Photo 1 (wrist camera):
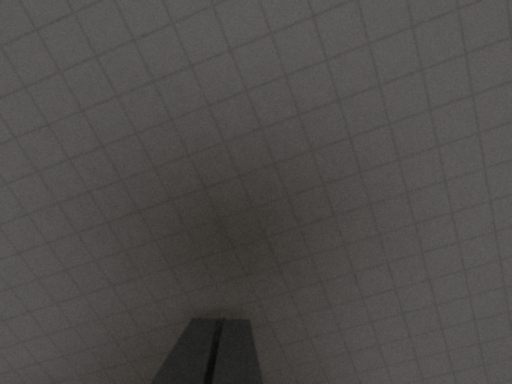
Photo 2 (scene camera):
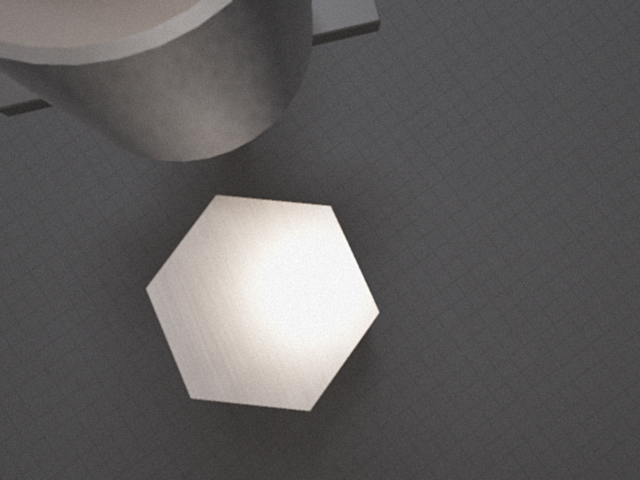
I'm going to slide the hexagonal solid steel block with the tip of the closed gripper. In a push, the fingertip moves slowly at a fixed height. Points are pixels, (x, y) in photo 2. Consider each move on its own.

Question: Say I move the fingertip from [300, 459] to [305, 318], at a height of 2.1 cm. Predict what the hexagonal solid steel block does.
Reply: It slides, and turns counterclockwise by about 25° (seen from above).

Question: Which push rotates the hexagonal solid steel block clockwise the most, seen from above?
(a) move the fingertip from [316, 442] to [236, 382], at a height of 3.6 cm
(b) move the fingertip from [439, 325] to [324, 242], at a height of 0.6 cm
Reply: (a)

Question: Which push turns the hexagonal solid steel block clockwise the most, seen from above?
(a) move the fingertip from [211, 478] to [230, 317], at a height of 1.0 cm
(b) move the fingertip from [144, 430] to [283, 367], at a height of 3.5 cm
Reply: (a)

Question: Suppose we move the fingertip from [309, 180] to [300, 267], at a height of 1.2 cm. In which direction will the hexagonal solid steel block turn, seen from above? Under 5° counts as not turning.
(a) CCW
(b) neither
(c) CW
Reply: c

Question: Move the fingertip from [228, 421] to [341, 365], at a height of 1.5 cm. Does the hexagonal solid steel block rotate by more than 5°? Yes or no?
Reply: Yes

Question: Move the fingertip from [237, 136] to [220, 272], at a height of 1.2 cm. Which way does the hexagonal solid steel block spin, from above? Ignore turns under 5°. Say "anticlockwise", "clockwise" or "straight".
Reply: anticlockwise

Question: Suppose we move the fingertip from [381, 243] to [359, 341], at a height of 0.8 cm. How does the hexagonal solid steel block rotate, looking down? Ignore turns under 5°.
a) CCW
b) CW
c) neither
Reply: b

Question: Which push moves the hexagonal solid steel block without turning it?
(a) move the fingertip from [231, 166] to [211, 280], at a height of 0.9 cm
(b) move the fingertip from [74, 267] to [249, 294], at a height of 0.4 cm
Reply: (b)
